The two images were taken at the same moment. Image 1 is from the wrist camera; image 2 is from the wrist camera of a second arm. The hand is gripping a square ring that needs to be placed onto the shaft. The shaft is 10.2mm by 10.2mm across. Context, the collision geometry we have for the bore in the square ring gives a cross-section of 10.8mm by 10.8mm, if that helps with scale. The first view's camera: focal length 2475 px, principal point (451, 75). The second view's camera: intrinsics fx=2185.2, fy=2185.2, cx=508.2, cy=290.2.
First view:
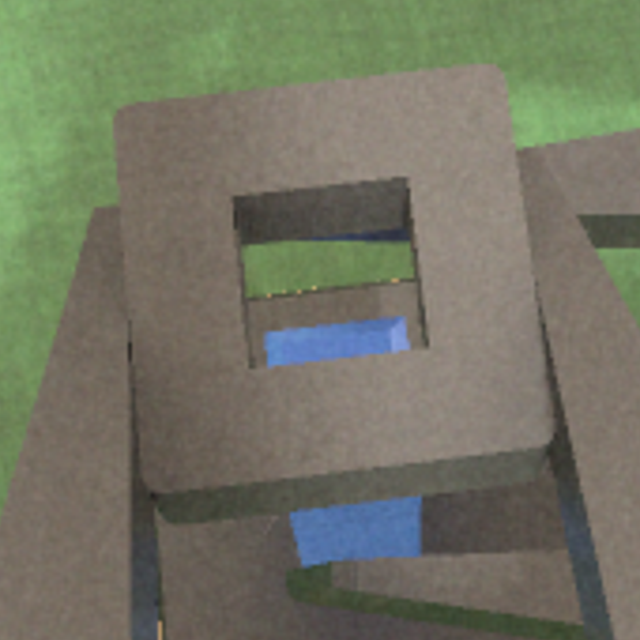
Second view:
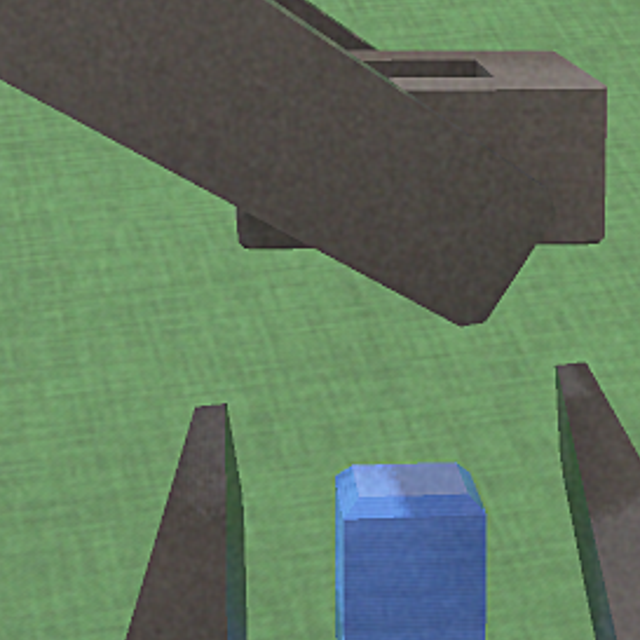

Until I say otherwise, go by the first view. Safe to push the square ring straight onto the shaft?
Yes. It's lined up and straight, so slide it straight on.
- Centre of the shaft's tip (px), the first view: (341, 388)
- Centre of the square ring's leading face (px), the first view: (334, 316)
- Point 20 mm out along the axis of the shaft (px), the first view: (333, 314)
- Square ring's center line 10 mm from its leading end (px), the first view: (329, 272)
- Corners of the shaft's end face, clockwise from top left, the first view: (281, 342), (389, 329), (402, 435), (293, 448)
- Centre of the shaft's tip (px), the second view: (408, 479)
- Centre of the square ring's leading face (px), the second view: (408, 214)
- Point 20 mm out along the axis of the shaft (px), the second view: (409, 209)
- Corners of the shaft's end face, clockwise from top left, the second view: (351, 465), (455, 462), (468, 493), (359, 497)
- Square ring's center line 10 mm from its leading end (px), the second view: (408, 74)
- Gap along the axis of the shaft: 19.6 mm
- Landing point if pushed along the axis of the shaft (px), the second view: (407, 479)
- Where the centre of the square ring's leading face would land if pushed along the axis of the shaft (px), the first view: (342, 389)
